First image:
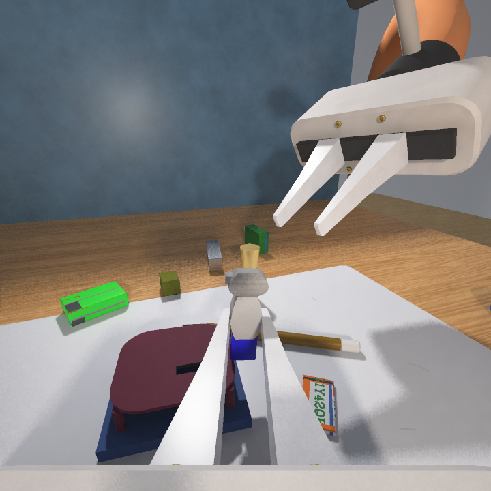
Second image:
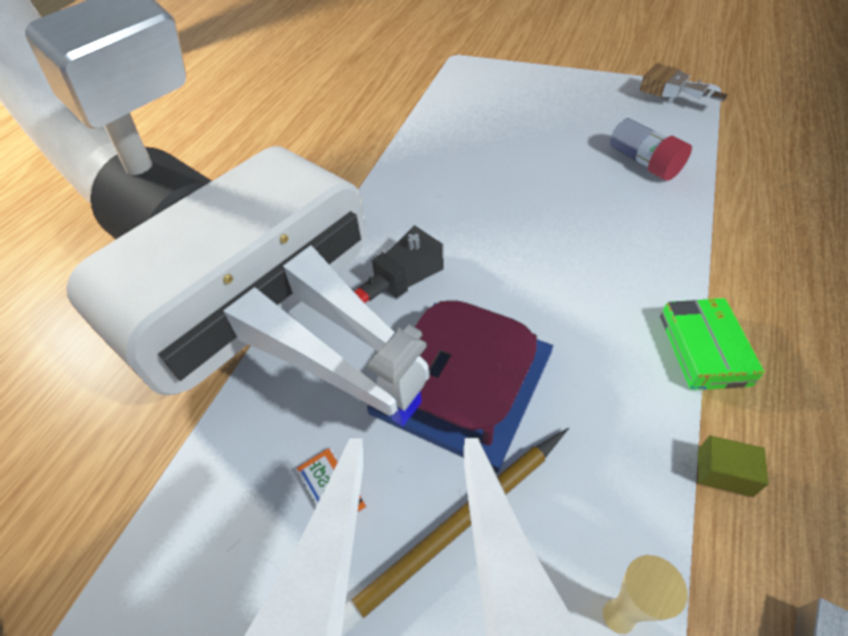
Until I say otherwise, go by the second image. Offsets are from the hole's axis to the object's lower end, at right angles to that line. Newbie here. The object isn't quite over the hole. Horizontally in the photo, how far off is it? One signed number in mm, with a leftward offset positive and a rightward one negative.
+17.7 mm
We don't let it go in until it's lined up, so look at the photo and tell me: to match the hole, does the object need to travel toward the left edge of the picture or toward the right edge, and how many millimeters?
Toward the right edge, 17.7 mm
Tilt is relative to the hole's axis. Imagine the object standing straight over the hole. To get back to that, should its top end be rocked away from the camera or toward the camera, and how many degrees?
Away from the camera, 4 degrees.
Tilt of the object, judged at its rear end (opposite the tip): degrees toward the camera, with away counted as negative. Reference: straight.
4°
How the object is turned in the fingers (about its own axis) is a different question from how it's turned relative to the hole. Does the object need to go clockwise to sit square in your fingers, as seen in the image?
Yes
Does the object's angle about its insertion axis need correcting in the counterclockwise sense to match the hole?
Yes.
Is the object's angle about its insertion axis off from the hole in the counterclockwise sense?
No.
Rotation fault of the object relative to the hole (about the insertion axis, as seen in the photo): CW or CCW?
CW
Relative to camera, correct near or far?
Far
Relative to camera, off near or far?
Near
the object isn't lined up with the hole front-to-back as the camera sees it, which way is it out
forward, toward the camera
